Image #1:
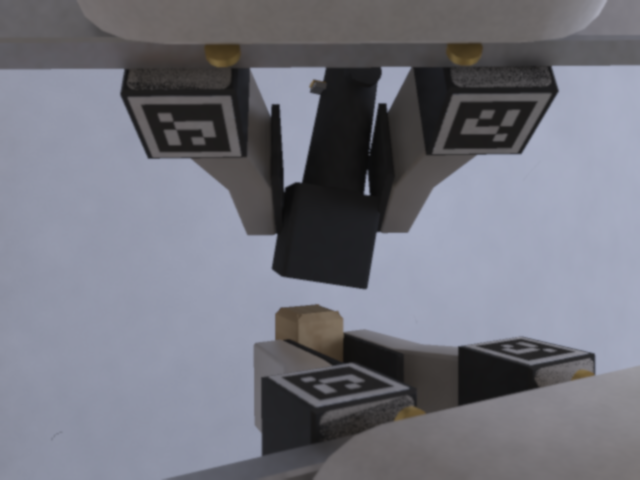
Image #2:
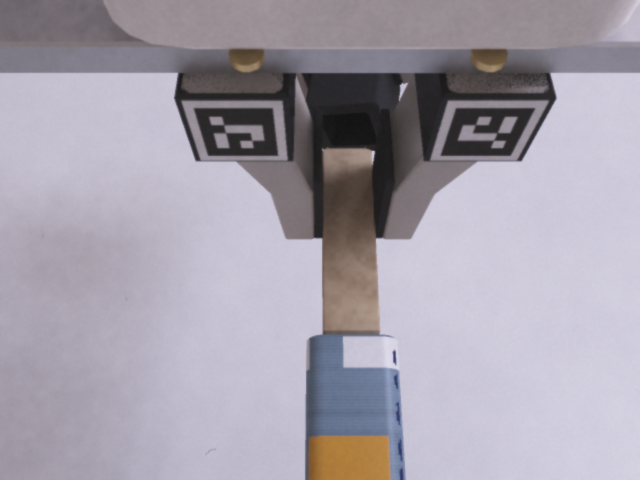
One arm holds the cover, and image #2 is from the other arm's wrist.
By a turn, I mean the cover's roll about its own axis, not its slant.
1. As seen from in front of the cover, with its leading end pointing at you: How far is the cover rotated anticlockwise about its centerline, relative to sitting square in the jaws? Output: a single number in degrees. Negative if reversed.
-9
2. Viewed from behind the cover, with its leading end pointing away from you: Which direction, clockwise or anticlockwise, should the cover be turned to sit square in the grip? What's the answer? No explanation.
Clockwise
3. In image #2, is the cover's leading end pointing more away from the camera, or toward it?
Toward
